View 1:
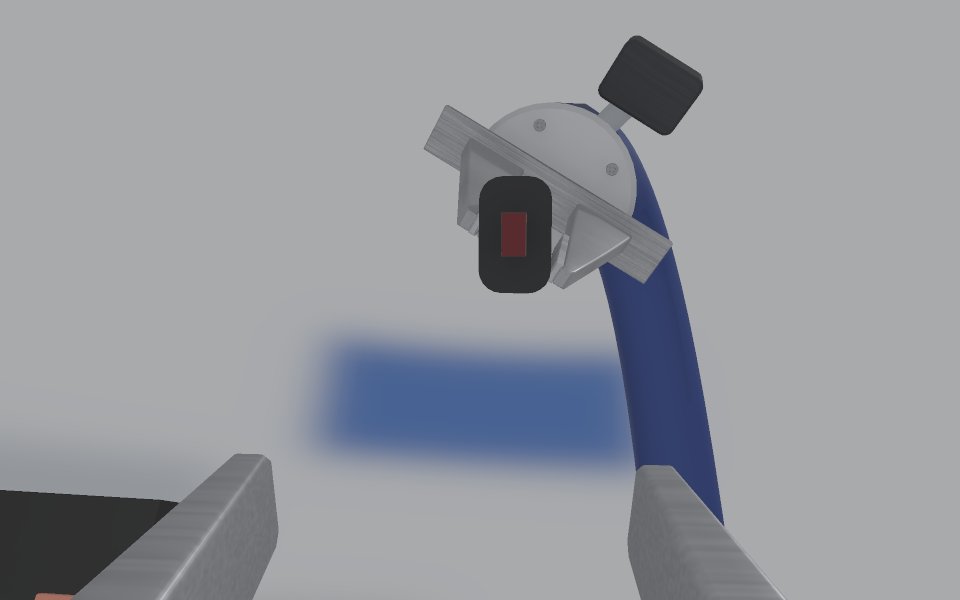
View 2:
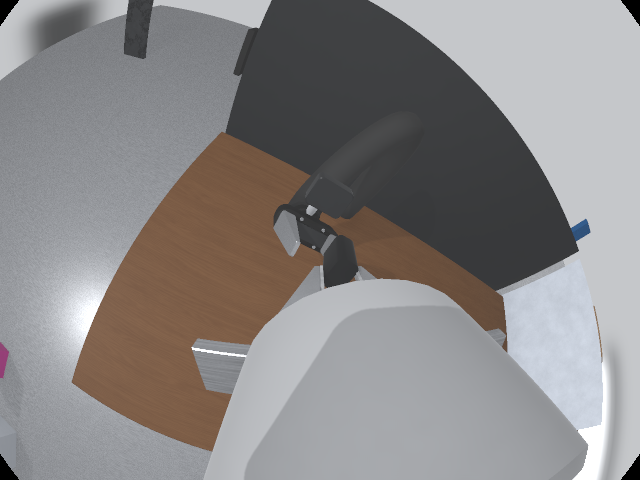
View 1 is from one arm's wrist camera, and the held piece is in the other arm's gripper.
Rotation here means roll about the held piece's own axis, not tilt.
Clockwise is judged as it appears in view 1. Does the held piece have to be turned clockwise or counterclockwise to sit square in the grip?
Clockwise
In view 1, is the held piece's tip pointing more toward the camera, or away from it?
Toward
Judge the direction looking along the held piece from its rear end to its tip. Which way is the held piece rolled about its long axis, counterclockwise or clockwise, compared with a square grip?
Clockwise
